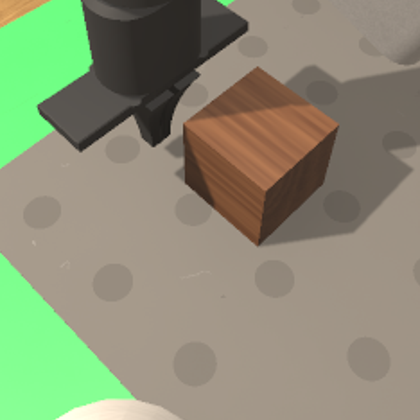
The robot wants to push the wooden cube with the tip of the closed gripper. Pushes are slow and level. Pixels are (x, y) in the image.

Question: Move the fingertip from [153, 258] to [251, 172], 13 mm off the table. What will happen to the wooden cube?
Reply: It slides along with almost no turn.
